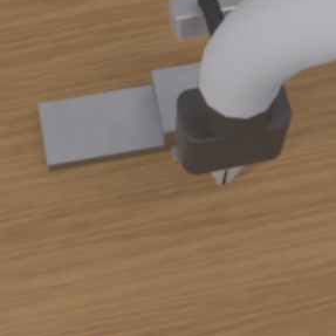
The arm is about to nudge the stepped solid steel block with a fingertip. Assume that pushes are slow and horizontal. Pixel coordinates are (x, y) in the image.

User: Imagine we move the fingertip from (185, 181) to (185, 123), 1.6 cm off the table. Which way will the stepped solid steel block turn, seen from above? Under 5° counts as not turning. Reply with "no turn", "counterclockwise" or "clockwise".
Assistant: counterclockwise

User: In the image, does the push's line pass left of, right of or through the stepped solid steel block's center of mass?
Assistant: Right of it

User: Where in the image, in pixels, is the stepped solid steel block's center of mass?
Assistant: (147, 116)

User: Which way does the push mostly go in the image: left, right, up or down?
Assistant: up
